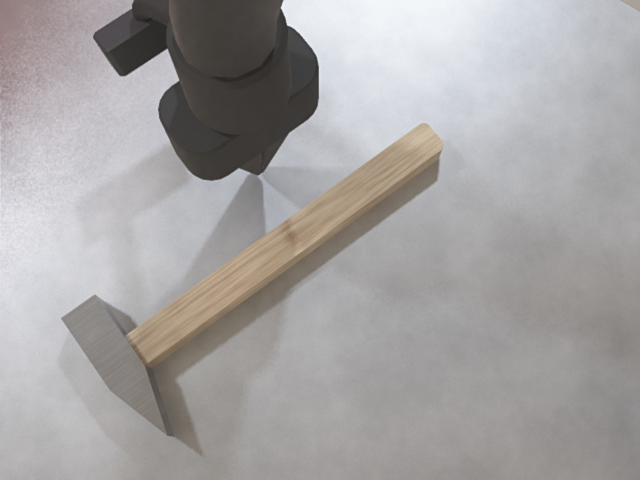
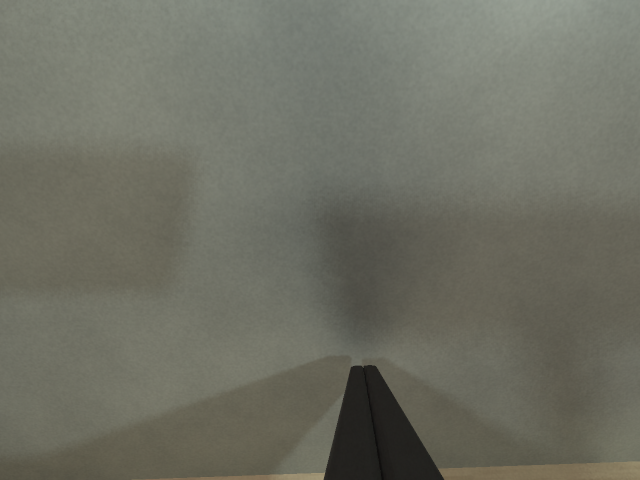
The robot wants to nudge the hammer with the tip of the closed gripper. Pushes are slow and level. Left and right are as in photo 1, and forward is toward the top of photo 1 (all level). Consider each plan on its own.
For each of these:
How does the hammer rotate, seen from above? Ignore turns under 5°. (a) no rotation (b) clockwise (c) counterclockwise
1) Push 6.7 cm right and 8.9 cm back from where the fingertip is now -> b
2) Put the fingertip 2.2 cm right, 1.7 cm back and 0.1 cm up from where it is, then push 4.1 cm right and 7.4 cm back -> b
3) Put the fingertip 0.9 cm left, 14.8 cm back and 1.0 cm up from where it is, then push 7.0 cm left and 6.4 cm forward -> c
